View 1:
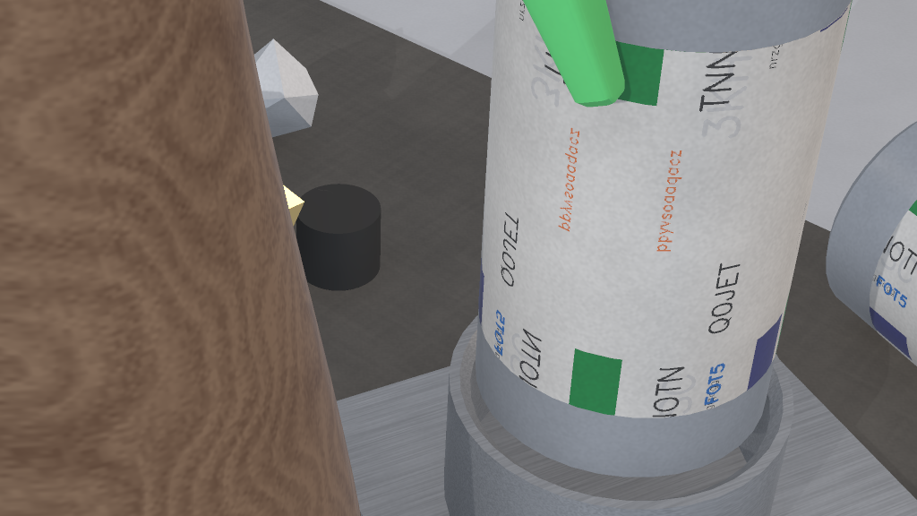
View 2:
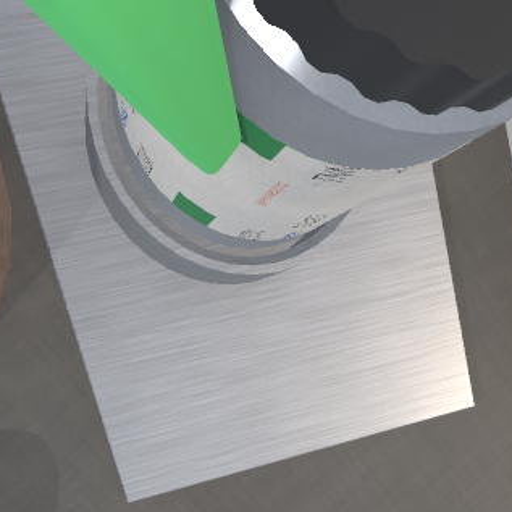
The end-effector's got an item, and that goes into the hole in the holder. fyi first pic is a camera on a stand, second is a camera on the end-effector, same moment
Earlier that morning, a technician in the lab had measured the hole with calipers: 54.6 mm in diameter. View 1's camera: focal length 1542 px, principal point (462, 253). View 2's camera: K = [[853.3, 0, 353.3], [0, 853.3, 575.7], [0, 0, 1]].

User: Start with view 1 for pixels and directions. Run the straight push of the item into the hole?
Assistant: Yes. It's lined up and straight, so slide it straight in.
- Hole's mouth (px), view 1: (620, 381)
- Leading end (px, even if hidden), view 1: (619, 380)
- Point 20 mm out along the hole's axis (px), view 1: (632, 296)
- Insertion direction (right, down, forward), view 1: [-0.04, 0.79, 0.61]
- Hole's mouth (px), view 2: (242, 118)
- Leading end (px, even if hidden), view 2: (240, 117)
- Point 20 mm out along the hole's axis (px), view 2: (261, 90)
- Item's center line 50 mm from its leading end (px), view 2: (298, 31)
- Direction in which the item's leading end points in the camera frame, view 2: [-0.30, -0.23, 0.92]
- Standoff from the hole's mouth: 0.3 mm
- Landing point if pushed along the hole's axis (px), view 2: (240, 117)
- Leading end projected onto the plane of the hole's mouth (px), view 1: (619, 381)
